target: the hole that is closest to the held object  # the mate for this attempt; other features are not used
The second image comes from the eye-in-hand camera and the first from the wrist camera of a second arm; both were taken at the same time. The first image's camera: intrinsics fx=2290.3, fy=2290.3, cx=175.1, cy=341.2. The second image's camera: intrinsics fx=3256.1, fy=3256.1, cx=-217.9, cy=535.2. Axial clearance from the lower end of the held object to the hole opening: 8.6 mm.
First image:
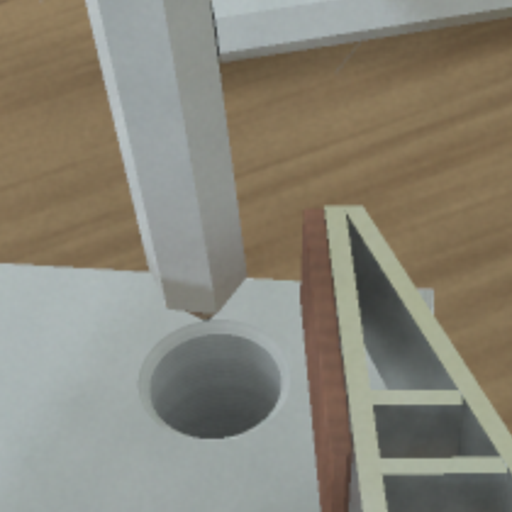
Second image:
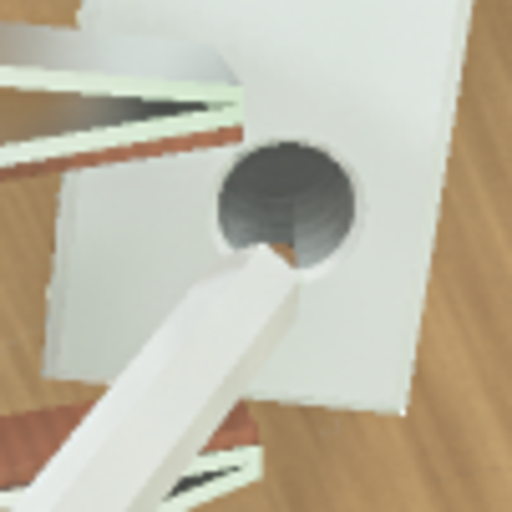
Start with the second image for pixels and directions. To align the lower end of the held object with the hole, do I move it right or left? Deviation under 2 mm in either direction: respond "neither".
neither
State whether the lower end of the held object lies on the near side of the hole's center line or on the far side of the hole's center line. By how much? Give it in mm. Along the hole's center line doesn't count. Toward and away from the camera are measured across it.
0.0 mm
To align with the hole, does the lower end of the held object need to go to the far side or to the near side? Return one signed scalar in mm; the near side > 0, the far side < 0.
0.0
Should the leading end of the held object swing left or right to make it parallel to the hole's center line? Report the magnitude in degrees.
17 deg left
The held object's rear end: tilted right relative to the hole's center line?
No
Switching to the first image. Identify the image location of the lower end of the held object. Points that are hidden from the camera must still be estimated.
(206, 316)
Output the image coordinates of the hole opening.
(214, 379)
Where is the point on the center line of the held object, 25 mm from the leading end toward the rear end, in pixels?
(182, 189)
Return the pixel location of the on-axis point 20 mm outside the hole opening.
(194, 225)
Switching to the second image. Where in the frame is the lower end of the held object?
(289, 246)
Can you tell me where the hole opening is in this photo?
(286, 211)
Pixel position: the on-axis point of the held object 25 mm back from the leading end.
(199, 362)
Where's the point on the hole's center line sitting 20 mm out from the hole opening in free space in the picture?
(294, 296)
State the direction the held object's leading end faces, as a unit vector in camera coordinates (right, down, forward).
[0.40, -0.42, 0.81]
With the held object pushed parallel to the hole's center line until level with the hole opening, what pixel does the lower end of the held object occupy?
(286, 211)
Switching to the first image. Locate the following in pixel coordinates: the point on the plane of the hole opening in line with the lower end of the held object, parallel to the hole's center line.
(214, 379)
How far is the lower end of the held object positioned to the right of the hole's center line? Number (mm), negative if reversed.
0.0
